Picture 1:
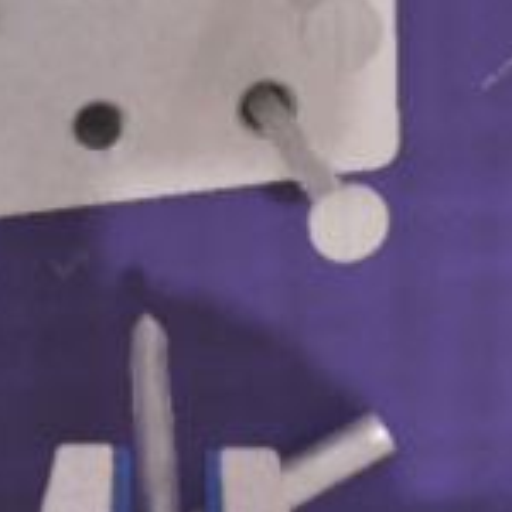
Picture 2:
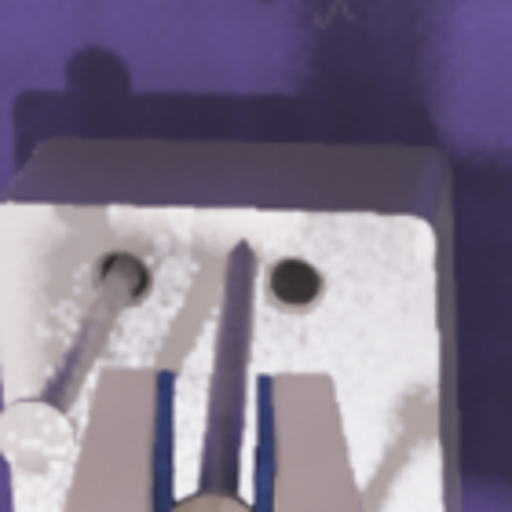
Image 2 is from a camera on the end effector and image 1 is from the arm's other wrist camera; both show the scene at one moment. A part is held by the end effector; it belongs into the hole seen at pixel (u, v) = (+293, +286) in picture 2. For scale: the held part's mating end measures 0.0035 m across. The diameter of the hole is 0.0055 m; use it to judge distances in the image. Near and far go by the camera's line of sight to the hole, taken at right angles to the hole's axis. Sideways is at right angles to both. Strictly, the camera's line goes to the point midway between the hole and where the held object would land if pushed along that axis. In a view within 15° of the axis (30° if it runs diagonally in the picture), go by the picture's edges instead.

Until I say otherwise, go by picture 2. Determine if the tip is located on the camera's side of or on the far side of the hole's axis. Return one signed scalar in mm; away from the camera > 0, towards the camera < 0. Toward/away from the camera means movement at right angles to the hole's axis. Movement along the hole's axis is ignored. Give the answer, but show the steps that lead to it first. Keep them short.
Picture 2: tip at (244, 239), hole at (293, 286)
Picture 1: tip at (145, 314), hole at (99, 129)
Let g be the gap along the axis, d the offset away from picture 2's camera, and s the offset to the right in picture 2
s ≈ -6.5 mm
In picture 2 it looks -2.5 mm out along the axis: 0.47 g + 0.88 d + 0.03 s = -2.5
In picture 1 it looks 19.5 mm out along the axis: 0.37 g - 0.69 d - 0.62 s = 19.5
Solving: g = 18.5 mm, d = -12.5 mm
Answer: -12.5
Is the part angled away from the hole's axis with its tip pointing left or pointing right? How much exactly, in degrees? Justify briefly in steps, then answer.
Tip at (244, 239)
30 mm back along its center line: (227, 396)
If it were straight, that would be at (175, 391)
The difference has a component of 49.7 px right
At about 12.02 px/mm, that's 49.7 / 12.02 = 4.1 mm
Its rear end leans asin(4.1 / 30) = 8° that way, so its tip points left
Answer: Left, 8°
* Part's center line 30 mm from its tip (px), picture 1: (155, 458)
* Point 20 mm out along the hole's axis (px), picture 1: (129, 196)
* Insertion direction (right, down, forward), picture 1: [-0.17, -0.32, 0.93]
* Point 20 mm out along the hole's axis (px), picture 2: (259, 376)
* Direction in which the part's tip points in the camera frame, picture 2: [0.07, -0.32, 0.94]
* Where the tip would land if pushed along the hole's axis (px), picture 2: (277, 165)
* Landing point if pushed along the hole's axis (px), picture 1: (117, 245)
